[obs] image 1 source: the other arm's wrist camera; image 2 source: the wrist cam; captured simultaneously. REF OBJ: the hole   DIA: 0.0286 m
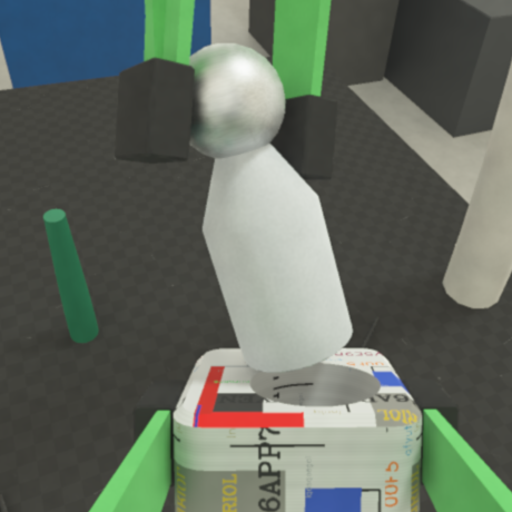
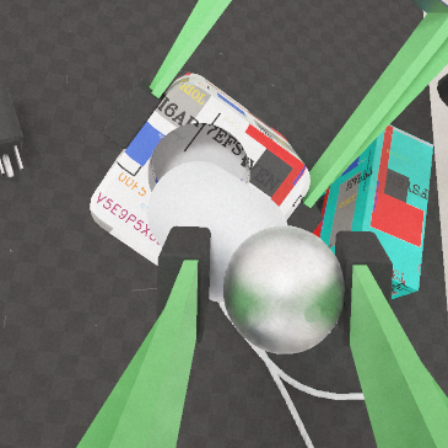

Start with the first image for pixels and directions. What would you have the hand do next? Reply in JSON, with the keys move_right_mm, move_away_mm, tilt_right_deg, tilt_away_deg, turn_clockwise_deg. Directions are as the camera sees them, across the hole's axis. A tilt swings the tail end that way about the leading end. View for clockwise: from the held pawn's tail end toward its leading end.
{"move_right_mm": 3.9, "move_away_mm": -6.9, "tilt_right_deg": 15, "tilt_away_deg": 12, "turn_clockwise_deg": 0}

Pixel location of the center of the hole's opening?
[314, 382]

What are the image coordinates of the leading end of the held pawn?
[298, 343]

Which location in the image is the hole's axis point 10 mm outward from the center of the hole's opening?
[315, 337]

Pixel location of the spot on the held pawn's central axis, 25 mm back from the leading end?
[268, 242]

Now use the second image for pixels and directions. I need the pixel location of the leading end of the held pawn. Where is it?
[193, 207]

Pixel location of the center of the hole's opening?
[199, 173]

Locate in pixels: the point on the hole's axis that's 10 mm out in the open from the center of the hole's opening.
[199, 182]

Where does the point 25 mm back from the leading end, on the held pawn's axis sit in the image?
[226, 237]

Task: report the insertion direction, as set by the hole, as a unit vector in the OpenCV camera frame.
[-0.09, -0.08, 0.99]

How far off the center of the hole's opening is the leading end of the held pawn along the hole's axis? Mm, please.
6.9 mm

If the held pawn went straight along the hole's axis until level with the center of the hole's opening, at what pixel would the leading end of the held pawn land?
[194, 200]

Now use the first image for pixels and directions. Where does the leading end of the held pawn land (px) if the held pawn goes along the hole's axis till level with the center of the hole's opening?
[297, 372]
